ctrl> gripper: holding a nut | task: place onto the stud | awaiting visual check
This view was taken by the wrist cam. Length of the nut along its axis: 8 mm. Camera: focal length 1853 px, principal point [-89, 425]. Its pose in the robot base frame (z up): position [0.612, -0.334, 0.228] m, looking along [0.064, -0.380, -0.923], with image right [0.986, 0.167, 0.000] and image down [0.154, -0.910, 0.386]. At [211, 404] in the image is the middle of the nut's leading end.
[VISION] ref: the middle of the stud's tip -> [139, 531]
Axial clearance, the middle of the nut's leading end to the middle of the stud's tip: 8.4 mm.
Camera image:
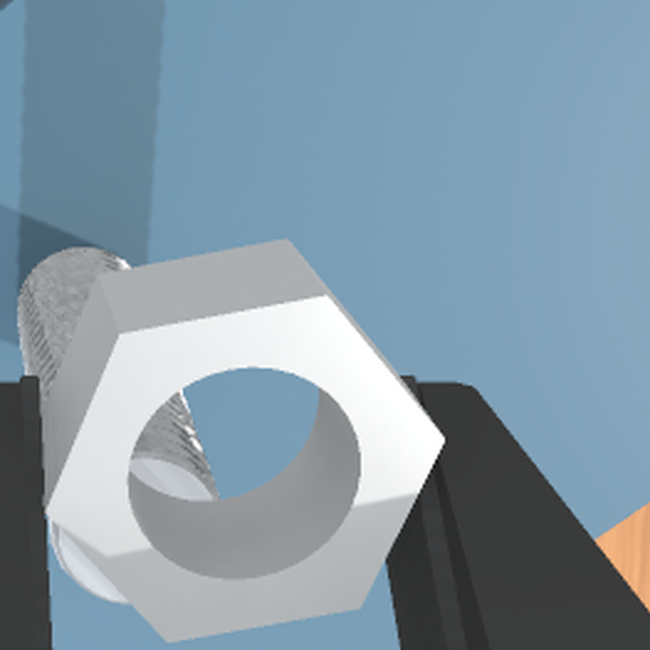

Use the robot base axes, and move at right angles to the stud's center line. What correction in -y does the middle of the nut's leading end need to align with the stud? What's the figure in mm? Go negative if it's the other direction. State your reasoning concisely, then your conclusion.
Move right ≈ -5.7 mm, along [0.88, 0.48, 0.00]
Move away from the camera ≈ 9.8 mm, along [0.48, -0.88, 0.00]
y: -5.7 × 0.48 + 9.8 × -0.88 = -11.4 mm
Answer: 11.4
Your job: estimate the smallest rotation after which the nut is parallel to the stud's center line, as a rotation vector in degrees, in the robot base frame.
[0, -2, 0]
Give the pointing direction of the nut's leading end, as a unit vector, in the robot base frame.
[-0.03, 0.01, -1.00]
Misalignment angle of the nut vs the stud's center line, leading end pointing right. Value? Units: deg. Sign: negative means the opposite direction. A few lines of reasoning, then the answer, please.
Leading end at [211, 404]
10 mm back along its center line: [250, 490]
If it were straight, that would be at [244, 487]
The difference has a component of 4.8 px right
At about 22.48 px/mm, that's 4.8 / 22.48 = 0.2 mm
Its back end leans asin(0.2 / 10) = 1° that way, so its leading end points left
Answer: -1
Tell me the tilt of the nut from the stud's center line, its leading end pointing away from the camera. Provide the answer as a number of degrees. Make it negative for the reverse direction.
-1
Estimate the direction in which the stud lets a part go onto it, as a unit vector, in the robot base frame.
[0.00, 0.00, -1.00]
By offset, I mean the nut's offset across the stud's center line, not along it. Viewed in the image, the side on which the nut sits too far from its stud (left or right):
Right
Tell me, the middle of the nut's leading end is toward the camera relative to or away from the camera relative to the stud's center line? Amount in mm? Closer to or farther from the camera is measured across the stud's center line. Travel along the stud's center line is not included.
toward, 9.8 mm
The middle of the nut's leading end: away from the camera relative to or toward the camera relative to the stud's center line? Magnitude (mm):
toward, 9.8 mm
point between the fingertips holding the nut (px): [208, 415]
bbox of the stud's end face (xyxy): [54, 454, 223, 606]
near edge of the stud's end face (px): [114, 458]
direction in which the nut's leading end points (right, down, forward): [-0.03, -0.40, 0.92]
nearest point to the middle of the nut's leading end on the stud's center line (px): [157, 601]
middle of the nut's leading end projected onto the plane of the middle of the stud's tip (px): [188, 346]
